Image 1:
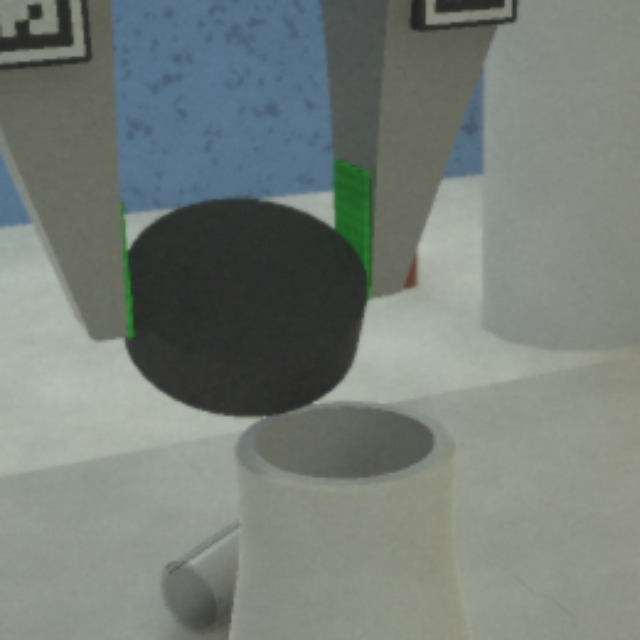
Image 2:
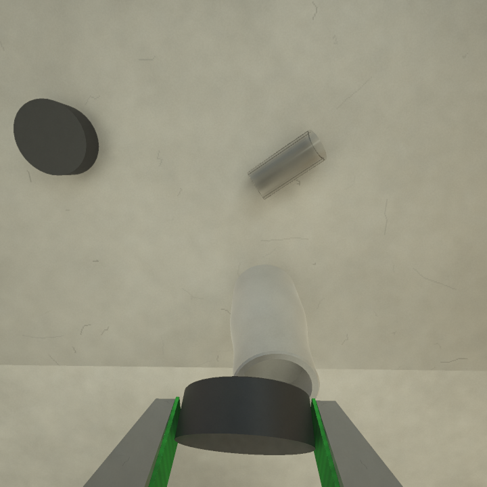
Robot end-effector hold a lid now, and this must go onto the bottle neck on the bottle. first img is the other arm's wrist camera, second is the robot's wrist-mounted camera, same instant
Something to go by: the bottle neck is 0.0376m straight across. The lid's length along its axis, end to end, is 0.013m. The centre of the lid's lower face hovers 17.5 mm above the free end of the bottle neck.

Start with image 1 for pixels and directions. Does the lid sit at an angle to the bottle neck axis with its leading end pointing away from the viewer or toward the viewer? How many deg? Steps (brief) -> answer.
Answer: If it were straight, the lid would be seen about 72° from end-on
It's seen about 45° from end-on
Its tail end leans 72 - 45 = 27° toward the viewer, so its leading end points away from the viewer
So: away, 27 degrees

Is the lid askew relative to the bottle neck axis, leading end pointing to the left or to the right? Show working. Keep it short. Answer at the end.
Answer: Leading end at x=240, y=329
10 mm back along its center line: x=244, y=287
If it were straight, that would be at x=237, y=274
The difference has a component of 7.7 px to the right
At about 5.82 px/mm, that's 7.7 / 5.82 = 1.3 mm
Its tail end leans asin(1.3 / 10) = 7° that way, so its leading end points to the left
So: left

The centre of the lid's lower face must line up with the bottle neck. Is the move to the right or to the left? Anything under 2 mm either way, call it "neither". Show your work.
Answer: Leading end at x=240, y=329, bottle neck at x=343, y=440
Gap along the axis ≈ 17.5 mm
Pushed straight on, it lands at x=245, y=421
Its miss has a component of 97.1 px to the left
Scale that way ≈ 5.68 px/mm
Offset = 97.1 / 5.68 = 17.1 mm
So: right

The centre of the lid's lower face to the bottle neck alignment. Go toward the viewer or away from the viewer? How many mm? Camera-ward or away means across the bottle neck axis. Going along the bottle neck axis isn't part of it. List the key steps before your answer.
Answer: Image 1: leading end at x=240, y=329, bottle neck at x=343, y=440
Image 2: leading end at x=246, y=396, bottle neck at x=275, y=388
Let g be the gap along the axis, d the offset away from image 1's camera, and s the offset to the right in image 1
s ≈ -17.1 mm
In image 1 it looks 19.8 mm out along the axis: 0.92 g + 0.4 d + 0.02 s = 19.8
In image 2 it looks 1.5 mm out along the axis: 0.74 g - 0.59 d + 0.32 s = 1.5
Solving: g = 17.5 mm, d = 10.1 mm
So: toward, 10.1 mm
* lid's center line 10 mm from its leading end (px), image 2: x=244, y=434
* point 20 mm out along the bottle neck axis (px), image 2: x=281, y=439
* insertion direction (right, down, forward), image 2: [0.01, -0.28, 0.96]
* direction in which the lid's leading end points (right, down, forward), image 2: [0.05, -0.69, 0.72]
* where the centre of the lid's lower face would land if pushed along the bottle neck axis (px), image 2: x=247, y=358

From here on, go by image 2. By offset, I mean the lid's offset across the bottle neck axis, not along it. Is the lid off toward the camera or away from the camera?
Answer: toward the camera

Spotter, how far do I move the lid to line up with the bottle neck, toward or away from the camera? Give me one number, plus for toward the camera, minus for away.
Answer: -16.5 mm
